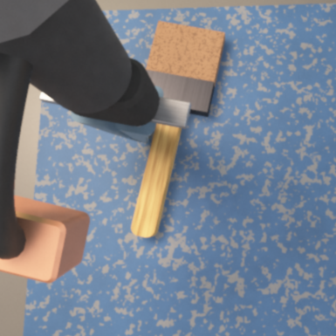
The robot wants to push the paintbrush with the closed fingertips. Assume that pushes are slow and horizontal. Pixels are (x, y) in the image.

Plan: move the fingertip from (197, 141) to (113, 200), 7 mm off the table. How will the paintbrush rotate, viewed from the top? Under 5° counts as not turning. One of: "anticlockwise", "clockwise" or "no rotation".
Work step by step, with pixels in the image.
In the image, it goes mostly left.
The center of mass is at (174, 103).
The push's line passes below the center of mass.
Pushing left, below the center of mass, turns it clockwise.
Answer: clockwise
